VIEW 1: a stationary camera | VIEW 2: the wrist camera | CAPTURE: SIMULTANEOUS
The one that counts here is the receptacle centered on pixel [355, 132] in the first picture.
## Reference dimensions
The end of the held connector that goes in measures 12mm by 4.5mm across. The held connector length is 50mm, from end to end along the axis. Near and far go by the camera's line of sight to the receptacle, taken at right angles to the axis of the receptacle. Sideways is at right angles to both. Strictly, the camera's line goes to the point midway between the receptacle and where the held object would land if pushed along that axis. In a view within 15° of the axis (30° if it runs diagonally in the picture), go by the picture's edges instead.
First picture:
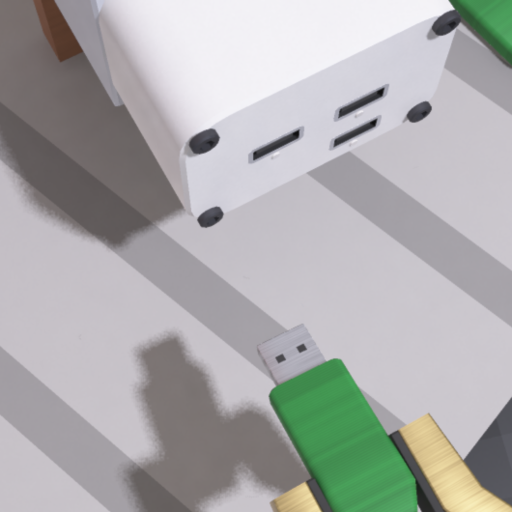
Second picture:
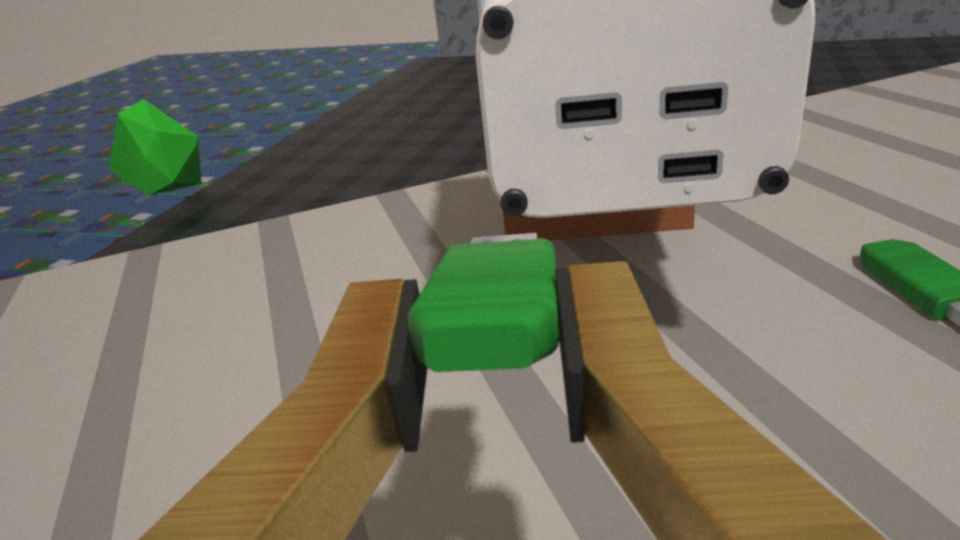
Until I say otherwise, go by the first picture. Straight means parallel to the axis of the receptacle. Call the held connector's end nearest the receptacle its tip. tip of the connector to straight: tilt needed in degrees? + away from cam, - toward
-15°
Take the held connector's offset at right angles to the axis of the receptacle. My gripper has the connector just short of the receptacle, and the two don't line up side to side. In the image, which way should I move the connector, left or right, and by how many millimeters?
Right, 40.5 mm
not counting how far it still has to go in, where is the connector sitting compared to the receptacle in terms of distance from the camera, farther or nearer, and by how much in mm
nearer, 13.1 mm
